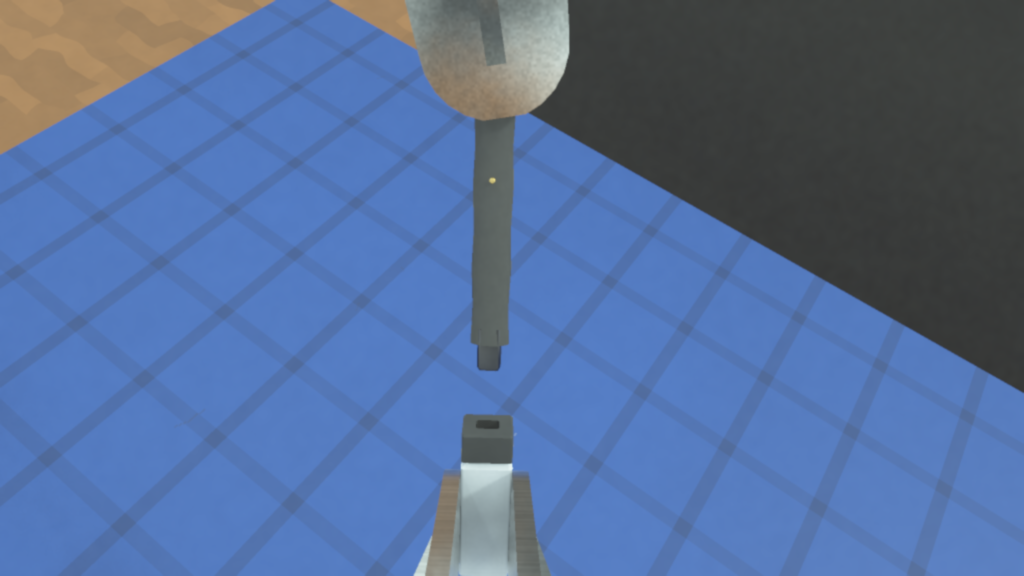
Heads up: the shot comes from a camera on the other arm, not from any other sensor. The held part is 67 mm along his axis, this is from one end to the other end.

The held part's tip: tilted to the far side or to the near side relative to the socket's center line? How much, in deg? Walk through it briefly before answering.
If it were straight, the held part would be seen about 65° from end-on
It's seen about 68° from end-on
Its back end leans 68 - 65 = 3° to the far side, so its tip points to the near side
So: 3° to the near side
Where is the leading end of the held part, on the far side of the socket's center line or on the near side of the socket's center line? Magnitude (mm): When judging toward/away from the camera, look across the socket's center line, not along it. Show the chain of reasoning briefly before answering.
Tip at x=488, y=368, socket at x=487, y=424
Gap along the axis ≈ 13.0 mm
Pushed straight in, it lands at x=487, y=432
Its miss has a component of 7.9 px to the near side
Scale that way ≈ 2.67 px/mm
Offset = 7.9 / 2.67 = 3.0 mm
So: 3.0 mm to the near side
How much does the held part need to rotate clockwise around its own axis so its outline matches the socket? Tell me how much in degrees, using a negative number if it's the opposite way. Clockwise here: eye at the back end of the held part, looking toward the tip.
-4
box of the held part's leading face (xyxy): [478, 364, 499, 371]
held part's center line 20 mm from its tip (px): x=491, y=259
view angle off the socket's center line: 61°
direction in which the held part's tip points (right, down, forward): [-0.03, 0.96, 0.27]
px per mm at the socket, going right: 5.3
